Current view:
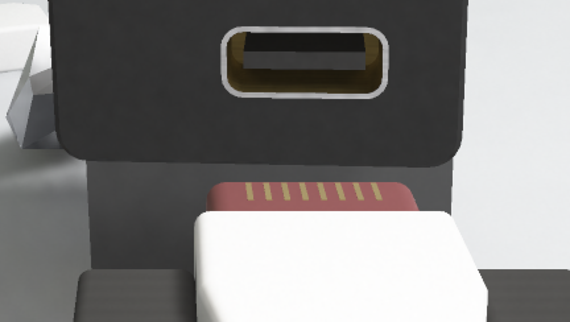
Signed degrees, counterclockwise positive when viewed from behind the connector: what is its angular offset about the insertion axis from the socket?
-1.7

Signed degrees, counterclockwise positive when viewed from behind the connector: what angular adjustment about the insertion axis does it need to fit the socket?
+1.7

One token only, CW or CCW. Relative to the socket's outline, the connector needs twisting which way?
CCW

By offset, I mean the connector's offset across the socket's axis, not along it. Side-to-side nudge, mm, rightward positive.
-1 mm

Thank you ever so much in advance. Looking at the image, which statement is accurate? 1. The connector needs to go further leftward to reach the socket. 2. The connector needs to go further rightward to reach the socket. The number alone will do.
1

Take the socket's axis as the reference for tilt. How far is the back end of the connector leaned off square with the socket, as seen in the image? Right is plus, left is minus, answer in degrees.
6.4°
